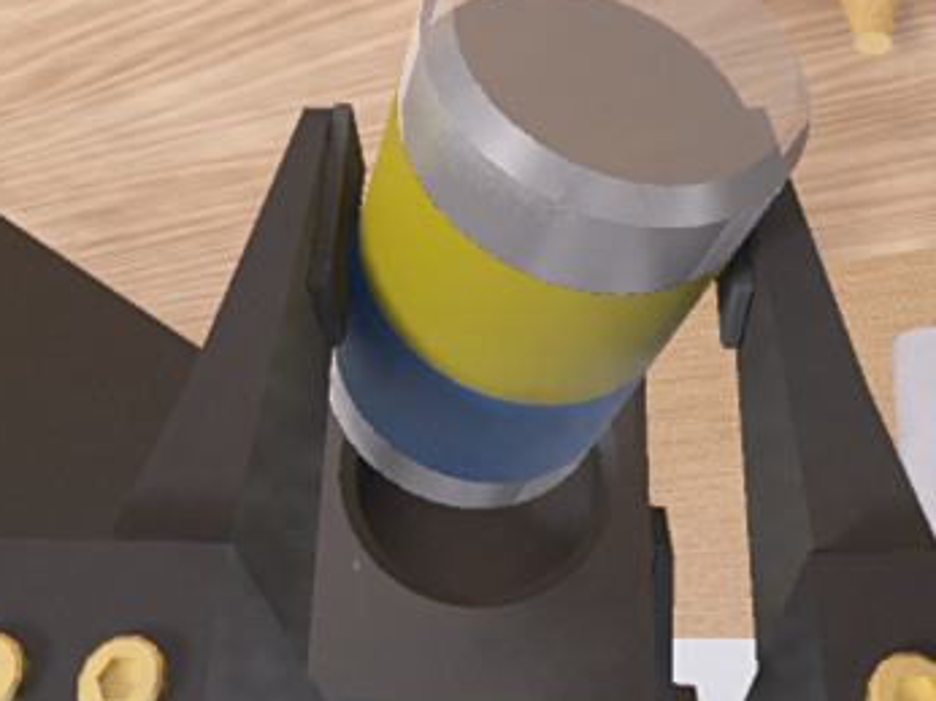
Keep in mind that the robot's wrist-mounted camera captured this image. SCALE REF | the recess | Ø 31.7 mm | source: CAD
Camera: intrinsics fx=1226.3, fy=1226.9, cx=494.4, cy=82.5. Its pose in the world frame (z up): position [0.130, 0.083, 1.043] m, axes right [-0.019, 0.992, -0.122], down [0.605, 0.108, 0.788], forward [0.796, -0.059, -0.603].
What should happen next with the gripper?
Tilt the gripped container's tail end 12 degrees left, pivoting on its leading end. Shift the gripped container 2.0 mm right and 2.8 mm away from the camera. Then push it straight in.
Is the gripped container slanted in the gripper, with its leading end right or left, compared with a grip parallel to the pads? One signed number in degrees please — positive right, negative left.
-16
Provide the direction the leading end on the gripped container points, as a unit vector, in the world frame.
[0.97, -0.21, 0.07]
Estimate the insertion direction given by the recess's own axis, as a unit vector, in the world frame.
[1.00, 0.00, 0.03]
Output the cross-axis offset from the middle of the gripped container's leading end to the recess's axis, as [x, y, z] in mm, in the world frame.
[0.1, 1.6, -3.0]
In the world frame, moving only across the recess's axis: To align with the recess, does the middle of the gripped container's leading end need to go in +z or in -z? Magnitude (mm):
-z, 3.0 mm
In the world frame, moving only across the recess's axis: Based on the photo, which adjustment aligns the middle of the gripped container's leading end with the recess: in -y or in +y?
+y
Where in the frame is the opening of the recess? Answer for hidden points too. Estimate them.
(479, 462)
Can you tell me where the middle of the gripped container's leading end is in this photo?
(463, 373)
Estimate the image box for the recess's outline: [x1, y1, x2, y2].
[354, 349, 602, 590]
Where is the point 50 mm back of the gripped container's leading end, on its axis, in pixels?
(607, 78)
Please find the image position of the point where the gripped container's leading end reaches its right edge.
(582, 387)
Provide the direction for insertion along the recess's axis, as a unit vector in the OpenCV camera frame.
[-0.02, 0.63, 0.78]
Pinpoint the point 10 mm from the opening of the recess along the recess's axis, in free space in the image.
(480, 429)
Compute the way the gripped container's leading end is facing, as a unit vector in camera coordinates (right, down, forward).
[-0.24, 0.62, 0.74]
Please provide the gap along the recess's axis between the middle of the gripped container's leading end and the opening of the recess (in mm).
31.0 mm
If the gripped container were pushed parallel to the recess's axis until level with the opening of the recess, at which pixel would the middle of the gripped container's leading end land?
(463, 483)
